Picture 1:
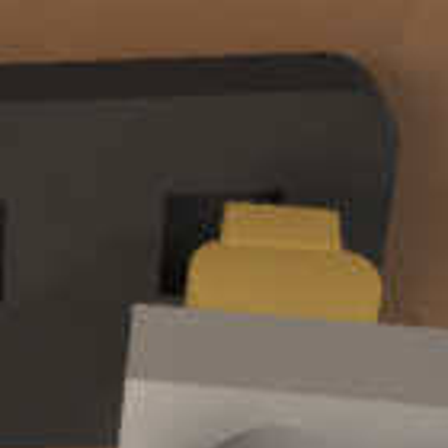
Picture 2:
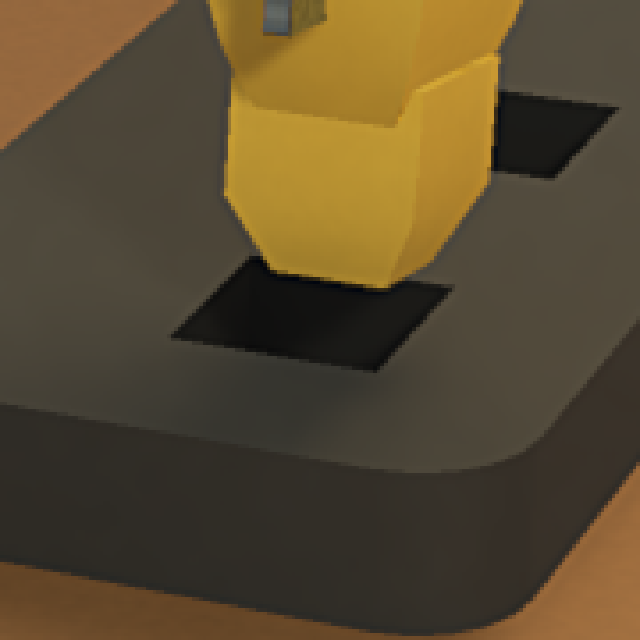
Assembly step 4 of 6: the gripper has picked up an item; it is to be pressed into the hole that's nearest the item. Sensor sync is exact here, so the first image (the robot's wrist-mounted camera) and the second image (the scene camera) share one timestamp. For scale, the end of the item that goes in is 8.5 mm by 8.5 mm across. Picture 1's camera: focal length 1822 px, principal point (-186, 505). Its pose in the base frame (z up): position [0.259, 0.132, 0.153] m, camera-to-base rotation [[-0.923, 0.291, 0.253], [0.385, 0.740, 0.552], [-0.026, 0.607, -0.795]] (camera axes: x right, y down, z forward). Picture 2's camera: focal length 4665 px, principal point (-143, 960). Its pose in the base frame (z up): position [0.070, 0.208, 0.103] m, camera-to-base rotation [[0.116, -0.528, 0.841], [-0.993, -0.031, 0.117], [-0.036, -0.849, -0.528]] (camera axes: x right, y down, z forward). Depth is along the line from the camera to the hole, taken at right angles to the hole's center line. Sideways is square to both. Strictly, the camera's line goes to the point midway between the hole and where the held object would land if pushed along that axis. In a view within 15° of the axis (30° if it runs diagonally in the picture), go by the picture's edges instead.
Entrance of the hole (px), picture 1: (220, 244)
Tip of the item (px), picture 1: (273, 234)
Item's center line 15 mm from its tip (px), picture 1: (275, 334)
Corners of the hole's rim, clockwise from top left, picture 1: (165, 194), (285, 190), (273, 293), (158, 296)
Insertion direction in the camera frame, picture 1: [0.03, -0.61, 0.79]
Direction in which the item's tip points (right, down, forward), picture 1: [0.19, -0.61, 0.77]
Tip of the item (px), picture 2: (351, 266)
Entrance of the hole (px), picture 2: (312, 312)
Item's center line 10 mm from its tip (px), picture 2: (369, 32)
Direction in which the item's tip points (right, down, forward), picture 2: [-0.03, 0.92, 0.40]
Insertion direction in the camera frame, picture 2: [0.04, 0.85, 0.53]
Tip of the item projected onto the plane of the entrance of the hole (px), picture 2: (349, 353)
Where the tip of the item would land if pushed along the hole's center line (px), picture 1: (265, 210)
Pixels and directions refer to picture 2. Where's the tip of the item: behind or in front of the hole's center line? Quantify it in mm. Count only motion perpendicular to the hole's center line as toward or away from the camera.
In front, 4.2 mm
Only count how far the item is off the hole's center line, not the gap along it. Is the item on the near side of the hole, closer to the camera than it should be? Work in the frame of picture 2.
Yes
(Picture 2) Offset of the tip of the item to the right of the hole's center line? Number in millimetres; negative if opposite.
+1.7
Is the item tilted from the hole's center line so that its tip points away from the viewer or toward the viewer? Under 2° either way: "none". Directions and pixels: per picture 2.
Toward
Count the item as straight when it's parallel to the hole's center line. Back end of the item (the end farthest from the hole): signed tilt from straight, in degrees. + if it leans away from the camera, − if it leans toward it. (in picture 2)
9°
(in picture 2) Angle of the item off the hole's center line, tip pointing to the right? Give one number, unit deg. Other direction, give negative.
-3
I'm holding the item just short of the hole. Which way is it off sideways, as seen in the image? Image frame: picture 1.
Right.
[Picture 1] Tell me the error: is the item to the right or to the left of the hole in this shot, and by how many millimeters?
To the right, 4.2 millimeters
